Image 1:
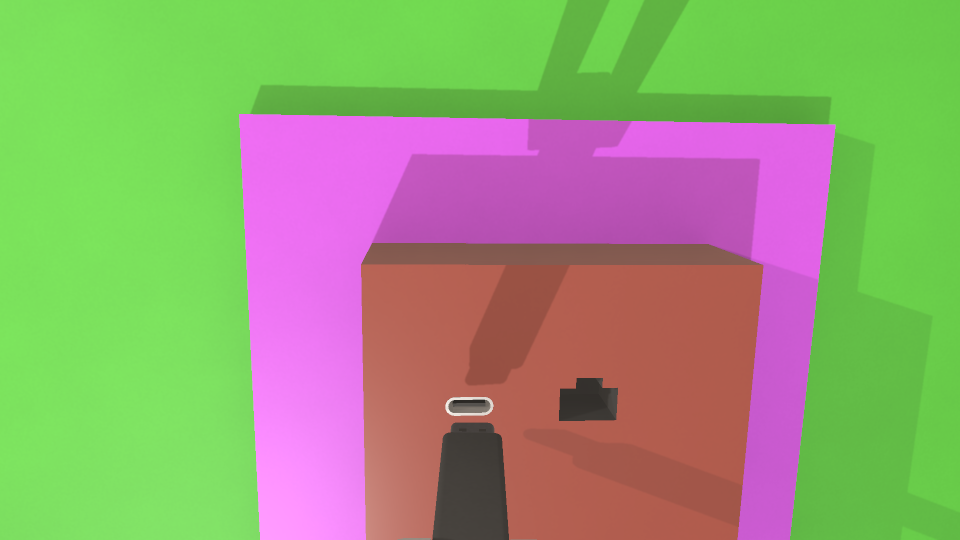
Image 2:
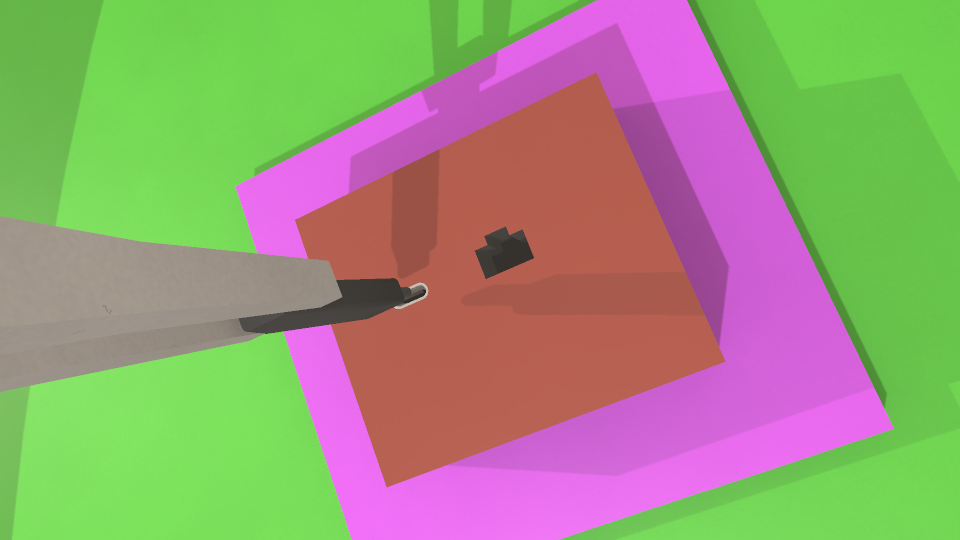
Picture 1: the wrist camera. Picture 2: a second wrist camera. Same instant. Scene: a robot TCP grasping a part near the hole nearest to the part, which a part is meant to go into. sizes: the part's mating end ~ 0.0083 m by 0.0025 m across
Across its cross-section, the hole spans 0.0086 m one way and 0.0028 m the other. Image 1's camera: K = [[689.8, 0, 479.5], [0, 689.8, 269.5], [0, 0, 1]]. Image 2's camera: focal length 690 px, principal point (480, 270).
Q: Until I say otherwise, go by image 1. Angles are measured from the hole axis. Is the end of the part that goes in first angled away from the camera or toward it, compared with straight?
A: toward

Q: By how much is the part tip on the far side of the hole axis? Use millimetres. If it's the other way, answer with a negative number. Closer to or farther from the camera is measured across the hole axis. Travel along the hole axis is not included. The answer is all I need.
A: 0.7

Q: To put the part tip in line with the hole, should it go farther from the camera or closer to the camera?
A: closer
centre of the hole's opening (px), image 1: (469, 406)
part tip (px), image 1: (472, 427)
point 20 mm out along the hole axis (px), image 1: (476, 450)
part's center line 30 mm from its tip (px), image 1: (471, 521)
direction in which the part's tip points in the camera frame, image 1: [0.00, -0.24, 0.97]
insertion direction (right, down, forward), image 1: [-0.08, -0.19, 0.98]
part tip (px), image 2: (395, 297)
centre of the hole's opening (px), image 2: (409, 295)
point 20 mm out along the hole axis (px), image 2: (373, 292)
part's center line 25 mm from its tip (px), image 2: (337, 302)
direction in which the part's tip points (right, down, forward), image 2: [0.32, 0.00, 0.95]
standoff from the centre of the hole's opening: 8.9 mm
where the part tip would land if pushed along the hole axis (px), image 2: (410, 298)
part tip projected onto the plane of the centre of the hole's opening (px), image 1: (469, 409)
